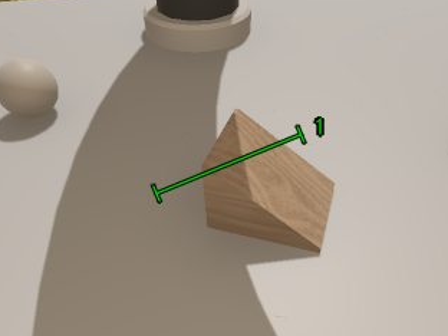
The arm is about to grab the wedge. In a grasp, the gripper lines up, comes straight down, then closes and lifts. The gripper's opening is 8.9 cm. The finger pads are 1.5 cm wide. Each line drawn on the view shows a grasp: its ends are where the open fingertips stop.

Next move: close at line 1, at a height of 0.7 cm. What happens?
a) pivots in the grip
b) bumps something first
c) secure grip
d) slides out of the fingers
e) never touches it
d
